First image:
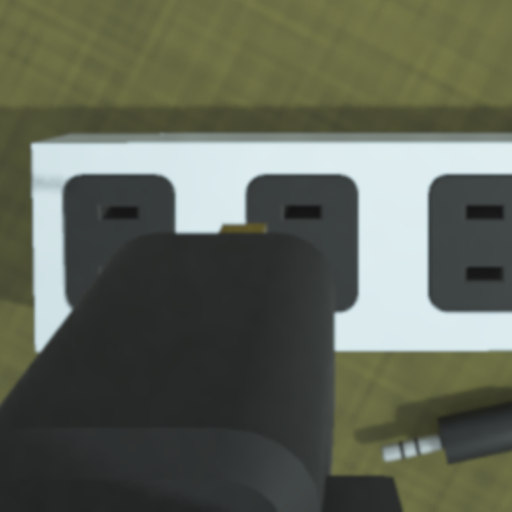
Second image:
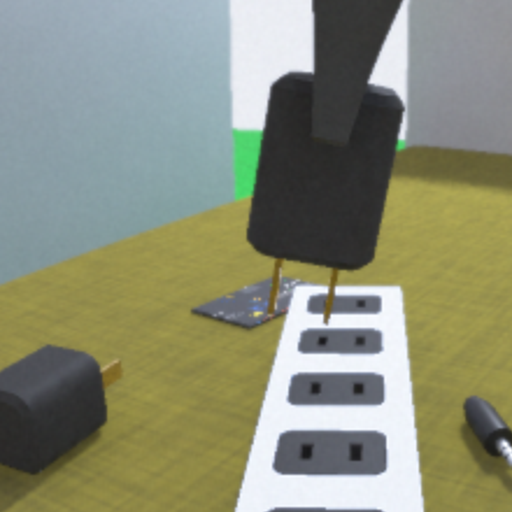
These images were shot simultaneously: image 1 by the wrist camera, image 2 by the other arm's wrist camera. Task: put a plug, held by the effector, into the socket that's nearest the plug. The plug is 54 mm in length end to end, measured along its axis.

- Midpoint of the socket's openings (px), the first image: (302, 243)
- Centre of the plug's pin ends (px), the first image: (246, 267)
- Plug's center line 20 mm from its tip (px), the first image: (220, 346)
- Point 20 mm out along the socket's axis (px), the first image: (293, 273)
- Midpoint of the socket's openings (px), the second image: (330, 451)
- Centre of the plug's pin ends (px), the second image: (298, 315)
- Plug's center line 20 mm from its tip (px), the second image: (313, 232)
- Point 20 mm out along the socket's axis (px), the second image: (329, 381)
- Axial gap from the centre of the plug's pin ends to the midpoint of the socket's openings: 3.90 cm
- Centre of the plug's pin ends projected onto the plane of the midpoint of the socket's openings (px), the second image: (303, 462)
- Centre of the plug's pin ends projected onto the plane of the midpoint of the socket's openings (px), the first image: (275, 211)

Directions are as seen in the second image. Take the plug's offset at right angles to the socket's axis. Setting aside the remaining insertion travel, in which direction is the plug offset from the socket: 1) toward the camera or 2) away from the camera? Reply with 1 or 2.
1

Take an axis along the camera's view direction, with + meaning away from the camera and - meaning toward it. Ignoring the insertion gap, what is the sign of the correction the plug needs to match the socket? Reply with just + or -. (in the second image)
+

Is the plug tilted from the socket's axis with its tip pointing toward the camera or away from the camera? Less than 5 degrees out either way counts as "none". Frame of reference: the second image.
none

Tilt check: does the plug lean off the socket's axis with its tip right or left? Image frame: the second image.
Left

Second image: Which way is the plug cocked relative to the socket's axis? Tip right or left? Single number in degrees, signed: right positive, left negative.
-11

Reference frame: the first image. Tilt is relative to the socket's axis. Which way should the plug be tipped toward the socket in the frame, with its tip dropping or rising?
dropping

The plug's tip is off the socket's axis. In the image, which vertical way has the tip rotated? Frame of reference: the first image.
Up

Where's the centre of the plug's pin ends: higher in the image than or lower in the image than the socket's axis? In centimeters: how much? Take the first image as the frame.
0.65 cm higher

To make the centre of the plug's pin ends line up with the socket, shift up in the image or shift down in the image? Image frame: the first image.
Down
